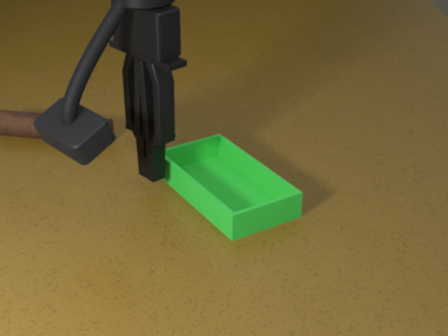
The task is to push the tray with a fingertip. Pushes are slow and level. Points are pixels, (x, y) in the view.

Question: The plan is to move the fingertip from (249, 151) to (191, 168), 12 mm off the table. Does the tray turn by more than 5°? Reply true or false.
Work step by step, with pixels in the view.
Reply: In the view, it goes mostly left.
The center of mass is at (225, 186).
The push's line passes above the center of mass.
Pushing left, above the center of mass, turns it counterclockwise.
Answer: true
